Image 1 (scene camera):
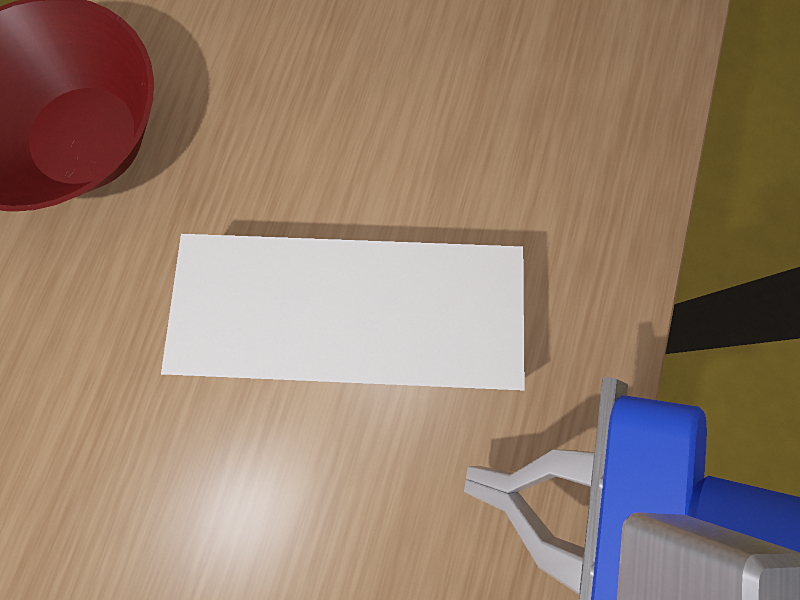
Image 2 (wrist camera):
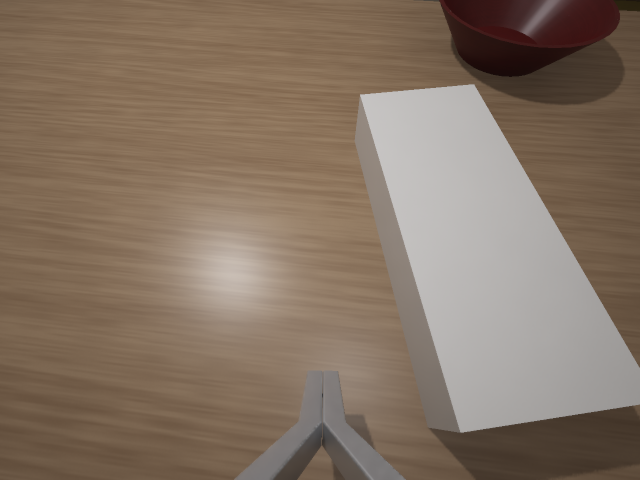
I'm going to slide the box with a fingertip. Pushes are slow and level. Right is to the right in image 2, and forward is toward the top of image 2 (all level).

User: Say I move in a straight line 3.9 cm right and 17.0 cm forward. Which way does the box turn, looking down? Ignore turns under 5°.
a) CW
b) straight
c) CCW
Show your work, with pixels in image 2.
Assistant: The push goes from (322, 382) to (376, 115).
In image 2, it goes mostly up.
The center of mass is at (454, 226). Projected to the push's height, it's at (458, 221).
The push's line passes left of the center of mass.
Pushing up, left of the center of mass, turns it clockwise.
Answer: a

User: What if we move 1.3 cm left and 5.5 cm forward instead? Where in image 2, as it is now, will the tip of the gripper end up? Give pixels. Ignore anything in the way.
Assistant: (296, 266)

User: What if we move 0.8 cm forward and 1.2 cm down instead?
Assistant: (322, 366)
